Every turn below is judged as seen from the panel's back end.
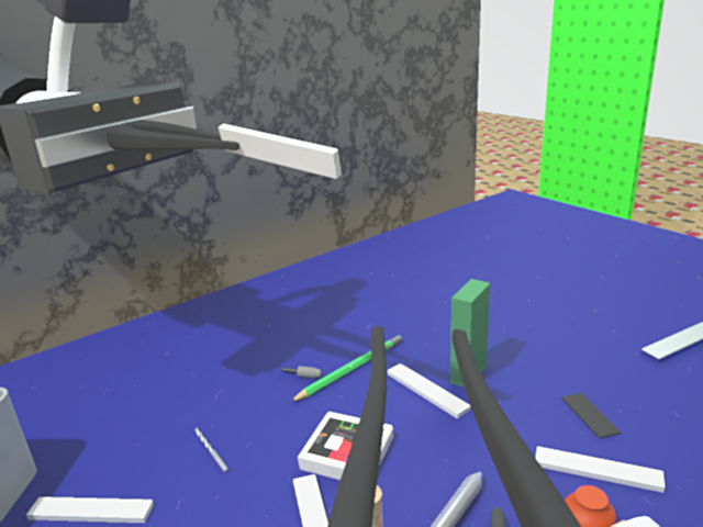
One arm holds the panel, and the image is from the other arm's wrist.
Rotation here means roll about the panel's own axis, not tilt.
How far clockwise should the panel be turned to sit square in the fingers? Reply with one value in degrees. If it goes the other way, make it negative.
-15
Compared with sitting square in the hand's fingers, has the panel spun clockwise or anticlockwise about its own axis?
Clockwise
